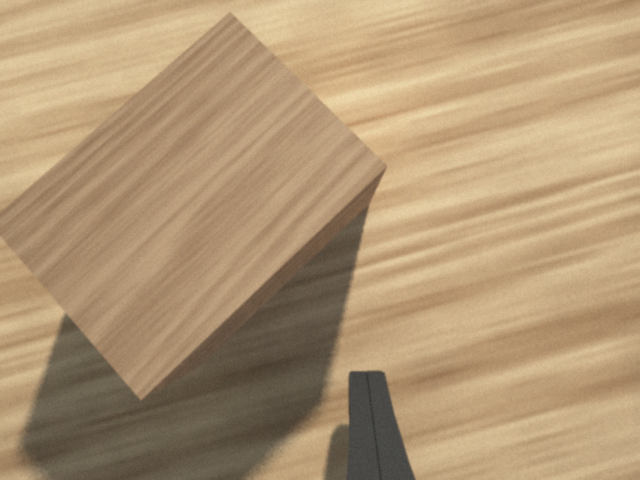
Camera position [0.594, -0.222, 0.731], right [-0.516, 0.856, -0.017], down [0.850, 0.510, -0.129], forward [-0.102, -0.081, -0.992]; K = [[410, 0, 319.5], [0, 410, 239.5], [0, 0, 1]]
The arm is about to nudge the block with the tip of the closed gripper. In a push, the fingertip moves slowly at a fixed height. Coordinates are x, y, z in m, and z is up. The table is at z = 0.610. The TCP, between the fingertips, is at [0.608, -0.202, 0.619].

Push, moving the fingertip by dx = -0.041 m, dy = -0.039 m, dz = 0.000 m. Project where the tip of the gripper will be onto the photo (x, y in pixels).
[317, 175]

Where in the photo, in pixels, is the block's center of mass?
[212, 211]

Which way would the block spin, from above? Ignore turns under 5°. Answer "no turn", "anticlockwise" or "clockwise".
anticlockwise
